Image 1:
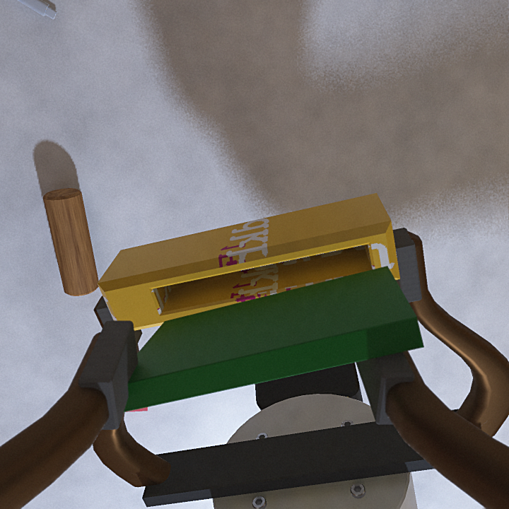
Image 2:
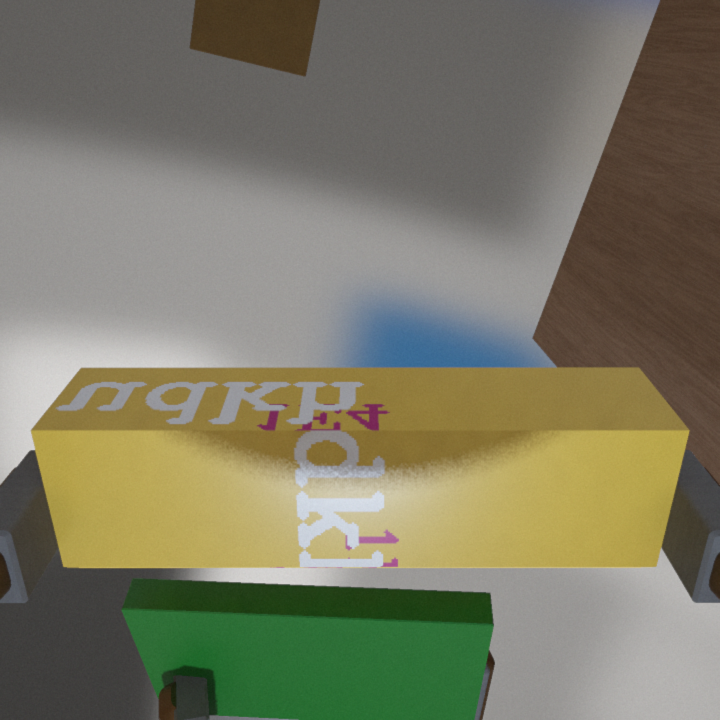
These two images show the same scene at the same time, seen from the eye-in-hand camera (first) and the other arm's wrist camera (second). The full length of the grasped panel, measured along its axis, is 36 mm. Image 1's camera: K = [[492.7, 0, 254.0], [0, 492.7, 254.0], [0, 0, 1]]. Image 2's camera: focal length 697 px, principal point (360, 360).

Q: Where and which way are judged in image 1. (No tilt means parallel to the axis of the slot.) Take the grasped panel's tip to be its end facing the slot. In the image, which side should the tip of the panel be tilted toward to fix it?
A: Left
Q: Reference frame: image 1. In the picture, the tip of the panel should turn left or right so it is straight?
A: left
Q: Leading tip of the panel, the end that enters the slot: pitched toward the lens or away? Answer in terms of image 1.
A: Away
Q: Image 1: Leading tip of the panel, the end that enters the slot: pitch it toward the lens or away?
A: Toward the lens
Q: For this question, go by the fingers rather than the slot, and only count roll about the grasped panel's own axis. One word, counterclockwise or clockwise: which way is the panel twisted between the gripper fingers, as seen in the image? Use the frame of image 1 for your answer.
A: counterclockwise
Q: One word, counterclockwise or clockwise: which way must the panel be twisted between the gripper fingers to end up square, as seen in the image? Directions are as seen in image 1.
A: clockwise
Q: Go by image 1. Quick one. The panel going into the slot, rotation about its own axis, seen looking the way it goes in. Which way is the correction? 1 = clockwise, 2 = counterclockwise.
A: 1
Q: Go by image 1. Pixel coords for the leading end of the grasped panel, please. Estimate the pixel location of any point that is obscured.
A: (274, 305)
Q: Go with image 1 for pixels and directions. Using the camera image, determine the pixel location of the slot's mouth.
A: (259, 281)
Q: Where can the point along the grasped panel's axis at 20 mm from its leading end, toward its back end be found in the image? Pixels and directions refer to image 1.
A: (267, 334)
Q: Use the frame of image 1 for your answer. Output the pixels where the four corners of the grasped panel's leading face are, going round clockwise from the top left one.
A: (164, 320), (387, 265), (392, 287), (171, 340)
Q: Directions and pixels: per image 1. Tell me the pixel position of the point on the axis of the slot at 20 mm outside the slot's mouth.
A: (256, 321)
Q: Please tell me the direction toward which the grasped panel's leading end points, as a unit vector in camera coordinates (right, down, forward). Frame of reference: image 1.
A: [0.12, -0.22, 0.97]
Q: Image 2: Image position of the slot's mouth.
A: (331, 536)
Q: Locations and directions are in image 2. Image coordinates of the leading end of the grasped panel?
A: (307, 600)
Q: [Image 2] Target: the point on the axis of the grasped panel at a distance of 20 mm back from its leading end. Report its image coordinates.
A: (313, 663)
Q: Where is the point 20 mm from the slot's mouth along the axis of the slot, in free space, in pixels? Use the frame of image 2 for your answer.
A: (333, 631)
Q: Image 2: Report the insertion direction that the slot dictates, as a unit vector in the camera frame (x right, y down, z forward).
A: [0.00, -0.90, -0.44]
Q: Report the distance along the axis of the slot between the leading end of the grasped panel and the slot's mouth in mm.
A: 12 mm
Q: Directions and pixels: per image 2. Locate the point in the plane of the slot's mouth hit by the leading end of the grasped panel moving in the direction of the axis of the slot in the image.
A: (304, 542)
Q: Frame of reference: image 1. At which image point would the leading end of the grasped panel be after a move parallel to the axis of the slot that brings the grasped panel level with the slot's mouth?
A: (275, 282)
